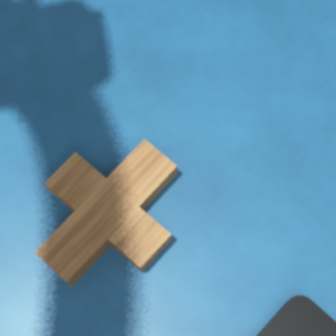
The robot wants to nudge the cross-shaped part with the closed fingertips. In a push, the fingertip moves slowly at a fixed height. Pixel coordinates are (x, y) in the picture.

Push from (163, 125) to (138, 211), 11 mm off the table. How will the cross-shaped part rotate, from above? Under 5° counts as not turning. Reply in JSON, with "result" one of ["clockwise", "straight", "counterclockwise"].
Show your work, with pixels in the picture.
In the picture, it goes mostly down.
The center of mass is at (108, 212).
The push's line passes right of the center of mass.
Pushing down, right of the center of mass, turns it clockwise.
Answer: {"result": "clockwise"}
